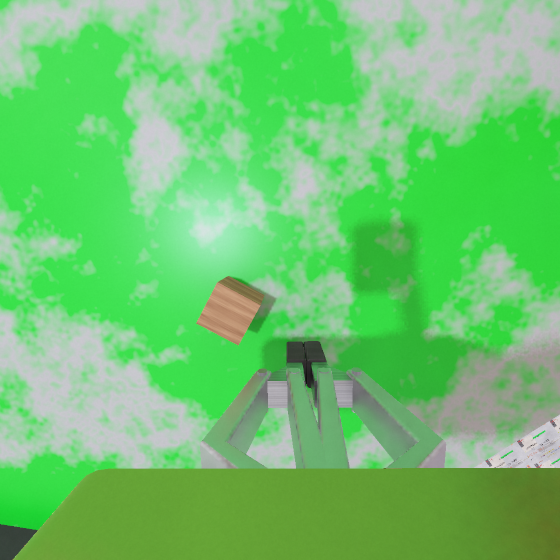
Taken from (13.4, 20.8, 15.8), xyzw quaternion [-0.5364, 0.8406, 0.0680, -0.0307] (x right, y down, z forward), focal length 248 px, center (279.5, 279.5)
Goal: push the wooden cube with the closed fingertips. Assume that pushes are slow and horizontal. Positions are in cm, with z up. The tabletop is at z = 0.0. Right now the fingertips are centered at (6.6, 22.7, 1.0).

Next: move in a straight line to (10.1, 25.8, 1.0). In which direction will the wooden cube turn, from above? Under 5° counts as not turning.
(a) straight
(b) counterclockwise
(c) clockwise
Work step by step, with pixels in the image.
The push goes from (303, 353) to (234, 324).
In the image, it goes mostly left.
The center of mass is at (233, 308).
The push's line passes below the center of mass.
Pushing left, below the center of mass, turns it clockwise.
Answer: c

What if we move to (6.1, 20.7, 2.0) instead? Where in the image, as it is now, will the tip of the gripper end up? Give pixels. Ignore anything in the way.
(338, 356)
